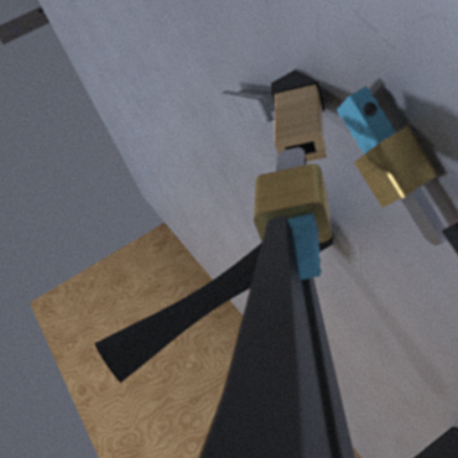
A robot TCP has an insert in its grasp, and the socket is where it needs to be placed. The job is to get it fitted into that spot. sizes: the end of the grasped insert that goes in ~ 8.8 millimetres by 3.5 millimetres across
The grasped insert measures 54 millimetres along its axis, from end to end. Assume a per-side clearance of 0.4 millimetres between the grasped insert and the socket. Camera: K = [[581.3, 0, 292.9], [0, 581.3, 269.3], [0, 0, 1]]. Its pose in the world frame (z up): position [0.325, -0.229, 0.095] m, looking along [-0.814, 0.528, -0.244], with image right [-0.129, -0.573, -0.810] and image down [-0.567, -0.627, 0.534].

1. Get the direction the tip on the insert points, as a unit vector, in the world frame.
[-0.17, 0.83, -0.54]

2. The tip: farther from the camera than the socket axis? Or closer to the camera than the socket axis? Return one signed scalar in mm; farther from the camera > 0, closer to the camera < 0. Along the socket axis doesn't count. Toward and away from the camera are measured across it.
-4.7

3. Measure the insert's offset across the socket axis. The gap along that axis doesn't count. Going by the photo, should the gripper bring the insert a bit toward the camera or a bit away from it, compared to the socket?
A bit away from the camera, 4.7 mm.

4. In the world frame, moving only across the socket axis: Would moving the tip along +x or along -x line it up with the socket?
-x

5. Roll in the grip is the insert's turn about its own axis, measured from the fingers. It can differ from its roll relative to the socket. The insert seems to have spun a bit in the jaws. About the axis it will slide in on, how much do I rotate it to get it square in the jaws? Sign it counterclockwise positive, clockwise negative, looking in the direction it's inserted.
8°

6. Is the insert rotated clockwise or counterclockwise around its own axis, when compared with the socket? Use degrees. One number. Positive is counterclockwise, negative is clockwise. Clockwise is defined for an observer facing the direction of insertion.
0

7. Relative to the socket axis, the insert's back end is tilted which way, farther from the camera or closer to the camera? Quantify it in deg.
0°

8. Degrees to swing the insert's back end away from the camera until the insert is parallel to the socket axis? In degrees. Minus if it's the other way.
0

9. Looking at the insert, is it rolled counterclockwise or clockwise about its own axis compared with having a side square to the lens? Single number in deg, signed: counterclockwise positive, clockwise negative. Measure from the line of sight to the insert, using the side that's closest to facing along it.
13
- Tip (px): (291,152)
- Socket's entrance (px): (300,149)
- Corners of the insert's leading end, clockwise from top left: (281,151), (298,147), (300,153), (283,156)
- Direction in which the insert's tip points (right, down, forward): [-0.02, -0.71, 0.71]
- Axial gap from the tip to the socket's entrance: 8.1 mm
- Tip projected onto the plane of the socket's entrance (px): (290,137)
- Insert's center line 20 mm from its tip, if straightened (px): (292,190)
